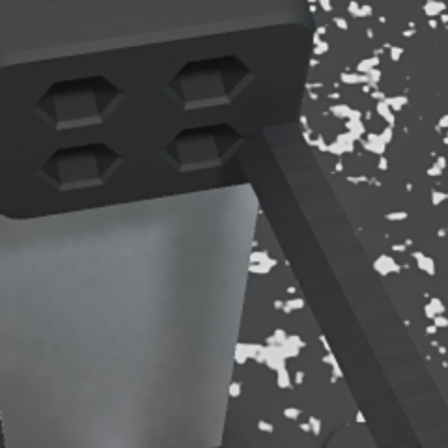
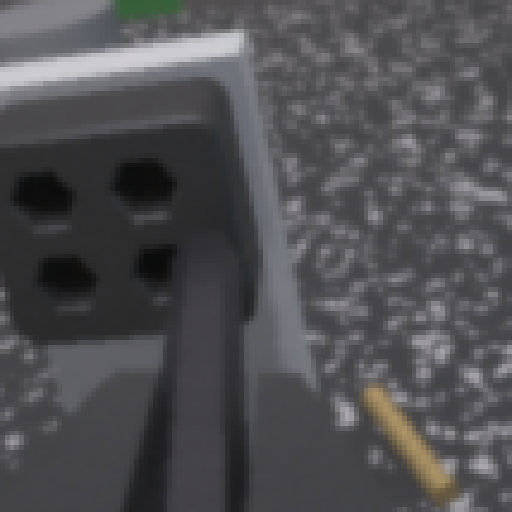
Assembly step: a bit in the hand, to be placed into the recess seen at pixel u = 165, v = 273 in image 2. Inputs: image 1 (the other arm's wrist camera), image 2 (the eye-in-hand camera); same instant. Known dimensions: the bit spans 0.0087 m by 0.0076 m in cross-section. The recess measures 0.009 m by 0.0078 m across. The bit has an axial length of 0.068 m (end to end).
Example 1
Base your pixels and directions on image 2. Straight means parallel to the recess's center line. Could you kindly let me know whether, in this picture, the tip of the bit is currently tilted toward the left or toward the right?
The tip is tilted toward the left.
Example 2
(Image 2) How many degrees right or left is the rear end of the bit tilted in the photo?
4° right.
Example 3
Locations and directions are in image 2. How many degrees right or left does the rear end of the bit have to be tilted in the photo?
4° left.
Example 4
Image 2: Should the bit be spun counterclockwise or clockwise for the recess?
Counterclockwise
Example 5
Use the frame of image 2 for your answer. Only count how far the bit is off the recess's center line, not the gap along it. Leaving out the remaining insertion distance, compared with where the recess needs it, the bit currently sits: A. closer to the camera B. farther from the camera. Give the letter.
A
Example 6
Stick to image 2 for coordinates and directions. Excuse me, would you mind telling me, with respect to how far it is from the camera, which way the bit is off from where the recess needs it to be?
Too near the camera
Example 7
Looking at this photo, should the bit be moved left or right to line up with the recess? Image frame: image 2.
It should be moved left.
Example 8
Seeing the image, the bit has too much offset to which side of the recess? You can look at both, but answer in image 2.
The right
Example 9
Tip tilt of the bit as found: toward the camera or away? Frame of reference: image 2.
As found, the tip is tilted 9° away from the camera.
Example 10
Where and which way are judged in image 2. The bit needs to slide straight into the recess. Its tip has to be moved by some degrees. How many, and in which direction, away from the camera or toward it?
9 degrees, toward the camera.
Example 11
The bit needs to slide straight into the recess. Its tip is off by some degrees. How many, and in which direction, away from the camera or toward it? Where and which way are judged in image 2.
9 degrees, away from the camera.
